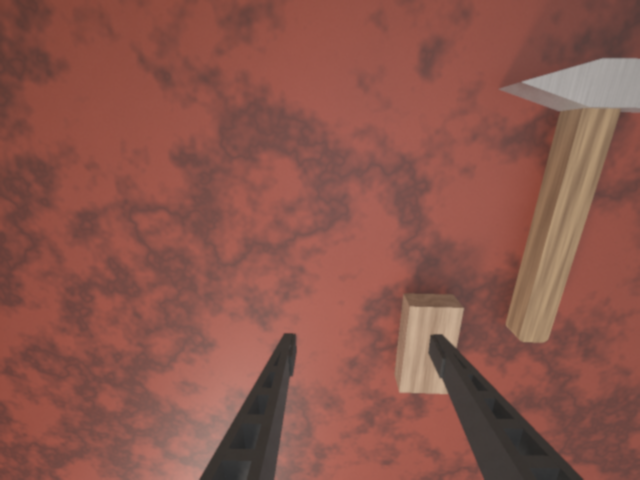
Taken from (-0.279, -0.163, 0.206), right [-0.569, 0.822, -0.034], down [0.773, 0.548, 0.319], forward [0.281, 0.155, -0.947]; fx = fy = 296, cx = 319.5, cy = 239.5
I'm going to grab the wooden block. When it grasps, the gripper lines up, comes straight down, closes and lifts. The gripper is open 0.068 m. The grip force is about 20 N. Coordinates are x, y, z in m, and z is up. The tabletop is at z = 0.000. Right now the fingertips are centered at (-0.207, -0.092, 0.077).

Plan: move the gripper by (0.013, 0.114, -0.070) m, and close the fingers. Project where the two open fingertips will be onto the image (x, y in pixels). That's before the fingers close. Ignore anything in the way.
(414, 366) and (499, 367)

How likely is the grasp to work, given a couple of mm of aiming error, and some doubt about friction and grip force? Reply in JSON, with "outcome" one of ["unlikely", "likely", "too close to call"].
{"outcome": "unlikely"}

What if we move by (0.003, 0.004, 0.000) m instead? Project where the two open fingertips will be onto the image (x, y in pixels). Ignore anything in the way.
(299, 349) and (431, 351)

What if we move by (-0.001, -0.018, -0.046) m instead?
(282, 282) and (386, 282)
